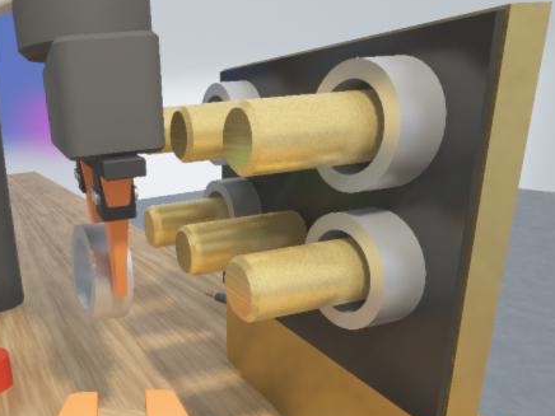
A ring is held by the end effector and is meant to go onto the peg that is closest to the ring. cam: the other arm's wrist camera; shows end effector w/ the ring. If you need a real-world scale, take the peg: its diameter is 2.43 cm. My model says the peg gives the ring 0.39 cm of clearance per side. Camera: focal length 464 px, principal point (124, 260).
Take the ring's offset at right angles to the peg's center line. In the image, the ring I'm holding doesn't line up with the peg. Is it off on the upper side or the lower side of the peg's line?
lower
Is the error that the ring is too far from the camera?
Yes
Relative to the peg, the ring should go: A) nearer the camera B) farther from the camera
A
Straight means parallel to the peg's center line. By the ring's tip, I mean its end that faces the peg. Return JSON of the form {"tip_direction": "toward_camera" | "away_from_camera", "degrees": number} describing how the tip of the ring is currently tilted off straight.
{"tip_direction": "away_from_camera", "degrees": 6}
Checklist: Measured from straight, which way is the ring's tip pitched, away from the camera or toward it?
The tip is pitched 6° away from the camera.
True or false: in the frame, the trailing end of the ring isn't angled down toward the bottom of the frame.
True
